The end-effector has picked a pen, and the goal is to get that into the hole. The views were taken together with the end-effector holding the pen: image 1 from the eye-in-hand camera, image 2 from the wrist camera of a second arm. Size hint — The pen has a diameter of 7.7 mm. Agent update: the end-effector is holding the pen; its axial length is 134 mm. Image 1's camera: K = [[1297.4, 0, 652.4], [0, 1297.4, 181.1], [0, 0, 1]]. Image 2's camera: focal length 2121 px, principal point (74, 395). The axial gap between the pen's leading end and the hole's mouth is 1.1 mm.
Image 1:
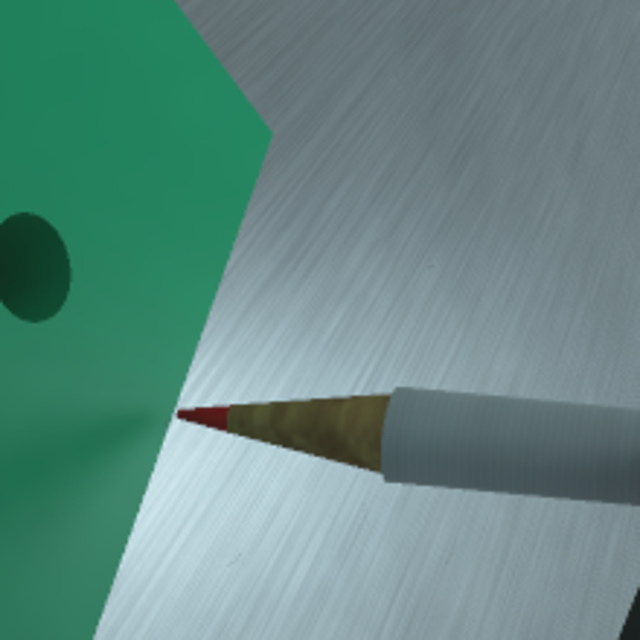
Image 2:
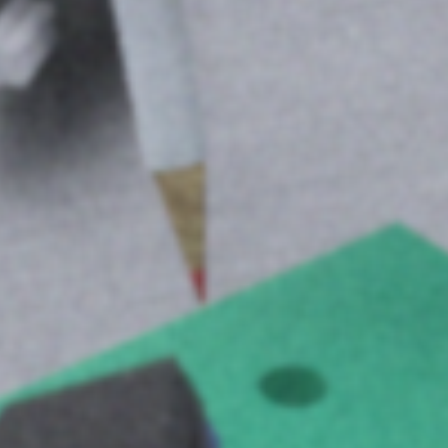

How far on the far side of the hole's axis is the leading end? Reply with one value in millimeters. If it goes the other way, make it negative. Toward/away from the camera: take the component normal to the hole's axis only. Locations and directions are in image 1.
12.8
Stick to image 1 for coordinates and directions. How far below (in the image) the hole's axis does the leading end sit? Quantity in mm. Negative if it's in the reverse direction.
12.9
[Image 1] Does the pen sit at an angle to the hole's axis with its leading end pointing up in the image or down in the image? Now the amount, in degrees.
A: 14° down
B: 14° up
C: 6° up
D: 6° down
B
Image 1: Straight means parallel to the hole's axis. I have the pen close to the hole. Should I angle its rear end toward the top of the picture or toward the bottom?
Top
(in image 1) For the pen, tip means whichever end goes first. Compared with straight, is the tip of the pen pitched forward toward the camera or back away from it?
The tip is pitched forward toward the camera.
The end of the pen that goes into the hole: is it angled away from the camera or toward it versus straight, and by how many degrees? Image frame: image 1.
Toward the camera, 13°
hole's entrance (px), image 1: (31, 267)
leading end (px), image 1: (178, 414)
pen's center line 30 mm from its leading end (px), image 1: (543, 448)
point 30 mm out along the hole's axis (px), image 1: (402, 198)
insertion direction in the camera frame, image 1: [-0.95, 0.17, 0.26]
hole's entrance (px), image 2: (293, 386)
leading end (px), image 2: (202, 303)
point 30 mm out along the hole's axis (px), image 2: (302, 156)
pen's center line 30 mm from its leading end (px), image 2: (158, 57)
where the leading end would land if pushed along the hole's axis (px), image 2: (202, 310)
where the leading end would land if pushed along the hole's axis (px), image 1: (166, 415)
